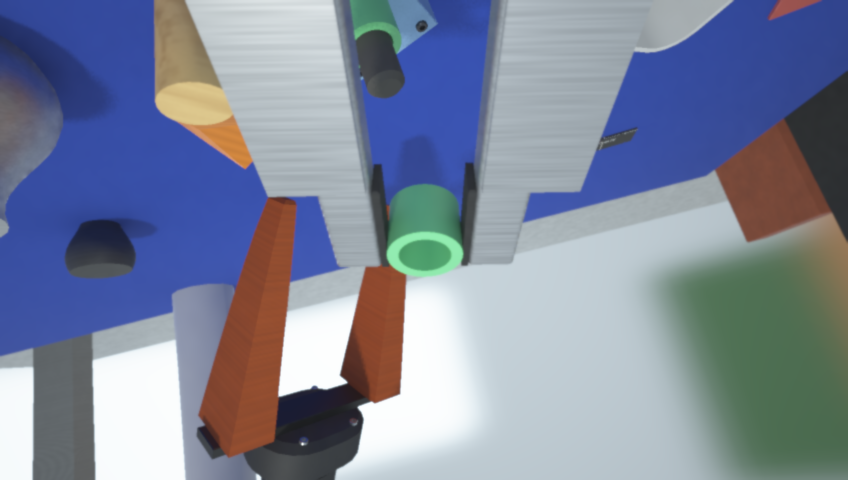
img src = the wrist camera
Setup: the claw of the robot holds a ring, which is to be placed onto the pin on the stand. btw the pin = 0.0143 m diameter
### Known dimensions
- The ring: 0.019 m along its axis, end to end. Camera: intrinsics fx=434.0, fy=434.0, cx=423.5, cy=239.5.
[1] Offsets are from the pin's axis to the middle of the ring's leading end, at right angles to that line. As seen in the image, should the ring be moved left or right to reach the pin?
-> Right
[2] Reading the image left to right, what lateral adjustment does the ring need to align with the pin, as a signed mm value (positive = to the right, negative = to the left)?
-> +1.5 mm
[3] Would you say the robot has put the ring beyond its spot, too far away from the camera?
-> No
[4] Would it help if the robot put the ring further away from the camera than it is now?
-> Yes
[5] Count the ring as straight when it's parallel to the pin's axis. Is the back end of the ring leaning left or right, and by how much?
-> Left, 13.0°
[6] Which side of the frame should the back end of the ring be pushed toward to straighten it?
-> Right
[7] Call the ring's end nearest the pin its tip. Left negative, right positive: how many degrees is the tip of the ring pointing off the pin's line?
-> 13.0°
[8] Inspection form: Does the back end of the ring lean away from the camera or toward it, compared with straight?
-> The back end leans 22.5° toward the camera.
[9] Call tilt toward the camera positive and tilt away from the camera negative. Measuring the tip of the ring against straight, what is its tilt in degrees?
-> -22.5°
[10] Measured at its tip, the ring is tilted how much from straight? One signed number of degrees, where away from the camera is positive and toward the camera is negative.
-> +22.5°
